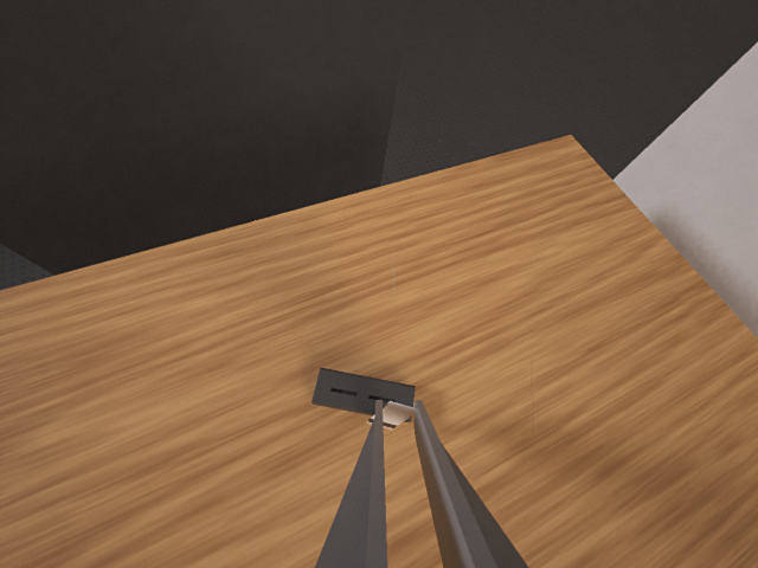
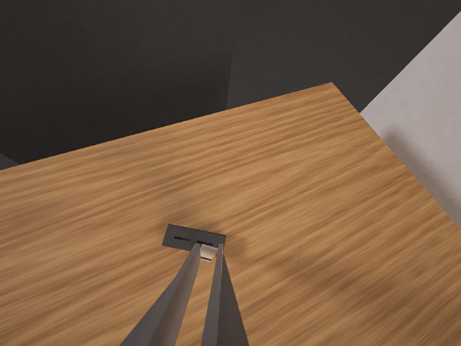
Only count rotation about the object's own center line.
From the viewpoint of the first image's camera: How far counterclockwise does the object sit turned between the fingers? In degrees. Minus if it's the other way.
-10
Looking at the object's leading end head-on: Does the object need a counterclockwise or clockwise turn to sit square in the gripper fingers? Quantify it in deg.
10 deg clockwise
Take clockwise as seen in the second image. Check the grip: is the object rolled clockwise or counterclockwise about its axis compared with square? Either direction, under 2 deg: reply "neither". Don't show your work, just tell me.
Clockwise
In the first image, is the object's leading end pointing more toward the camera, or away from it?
Away
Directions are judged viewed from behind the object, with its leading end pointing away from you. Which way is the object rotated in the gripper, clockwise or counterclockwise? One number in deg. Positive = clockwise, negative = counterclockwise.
10
